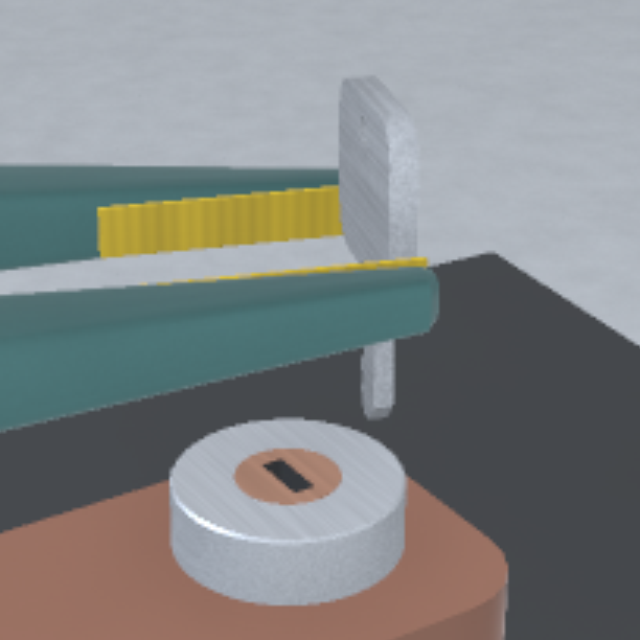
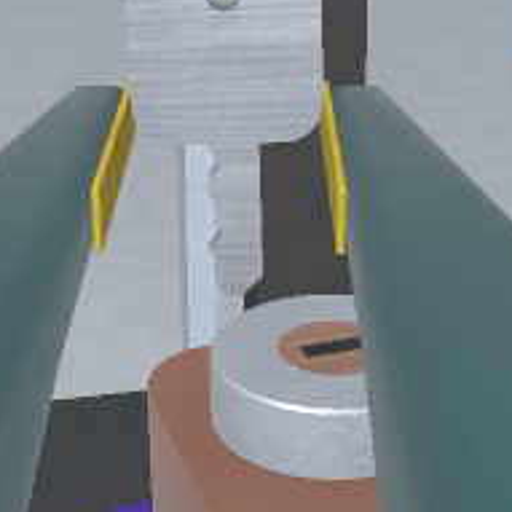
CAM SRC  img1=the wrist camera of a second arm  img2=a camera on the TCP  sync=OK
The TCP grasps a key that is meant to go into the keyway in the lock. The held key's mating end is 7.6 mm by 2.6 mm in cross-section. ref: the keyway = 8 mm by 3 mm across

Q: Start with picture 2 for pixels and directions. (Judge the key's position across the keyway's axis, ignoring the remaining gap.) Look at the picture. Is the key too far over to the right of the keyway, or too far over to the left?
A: left
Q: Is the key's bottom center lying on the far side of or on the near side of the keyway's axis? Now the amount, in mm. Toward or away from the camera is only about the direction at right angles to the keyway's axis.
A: Far side, 14.7 mm
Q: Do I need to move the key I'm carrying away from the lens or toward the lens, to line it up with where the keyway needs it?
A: I need to move it toward the lens.
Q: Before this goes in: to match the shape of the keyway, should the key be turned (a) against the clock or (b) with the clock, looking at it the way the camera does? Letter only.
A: a
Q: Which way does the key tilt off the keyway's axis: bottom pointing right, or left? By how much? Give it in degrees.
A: Right, 1°
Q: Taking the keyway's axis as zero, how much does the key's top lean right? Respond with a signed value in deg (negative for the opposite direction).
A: -1
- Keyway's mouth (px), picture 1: [288, 475]
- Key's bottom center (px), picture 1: [375, 414]
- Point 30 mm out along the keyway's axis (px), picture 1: [288, 259]
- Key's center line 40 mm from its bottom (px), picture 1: [377, 130]
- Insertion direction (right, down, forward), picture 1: [0.00, 0.91, 0.42]
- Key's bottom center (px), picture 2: [233, 291]
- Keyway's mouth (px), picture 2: [334, 347]
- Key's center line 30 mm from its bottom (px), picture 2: [226, 71]
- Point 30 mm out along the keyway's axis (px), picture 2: [339, 110]
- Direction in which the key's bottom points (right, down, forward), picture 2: [0.03, 0.97, 0.24]
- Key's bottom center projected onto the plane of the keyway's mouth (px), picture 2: [233, 293]
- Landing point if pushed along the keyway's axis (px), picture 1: [375, 415]
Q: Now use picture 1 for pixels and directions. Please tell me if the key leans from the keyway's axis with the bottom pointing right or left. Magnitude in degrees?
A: Right, 1°
